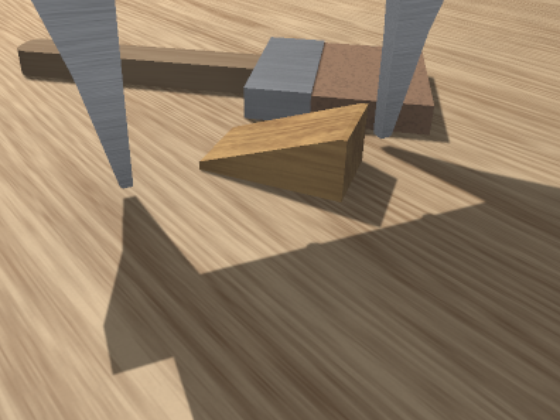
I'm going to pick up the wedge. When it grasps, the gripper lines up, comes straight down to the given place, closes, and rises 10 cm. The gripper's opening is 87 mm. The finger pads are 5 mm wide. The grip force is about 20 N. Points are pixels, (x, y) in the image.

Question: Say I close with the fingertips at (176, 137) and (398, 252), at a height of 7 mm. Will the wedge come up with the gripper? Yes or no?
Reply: No
